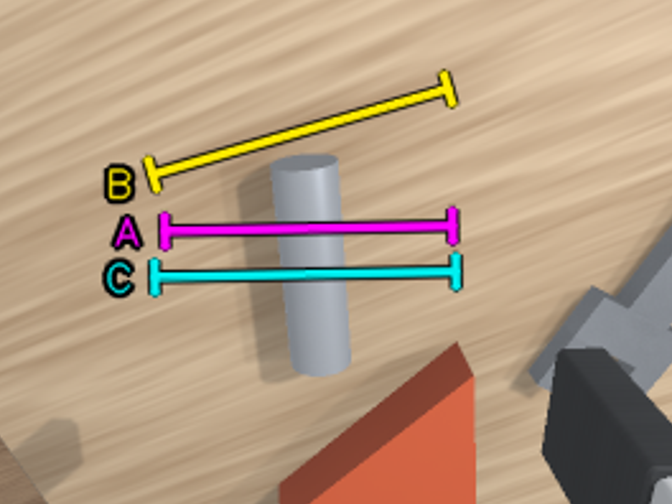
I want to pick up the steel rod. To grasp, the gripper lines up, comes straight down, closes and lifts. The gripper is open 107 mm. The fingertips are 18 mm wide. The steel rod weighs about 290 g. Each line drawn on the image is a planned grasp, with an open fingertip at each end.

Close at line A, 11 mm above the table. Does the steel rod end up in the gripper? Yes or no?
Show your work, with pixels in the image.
Open fingertips: (165, 231) and (452, 225)
Way in: clear.
The fingers overlap it by 13 mm from their tips.
Width at the pads: 25 mm
Once gripped, the pads press on it head-on.
Weight: about 290 g
Center of mass: (313, 267), 15 mm horizontally from the middle of where it's gripped
The pads can hold that.
Answer: Yes
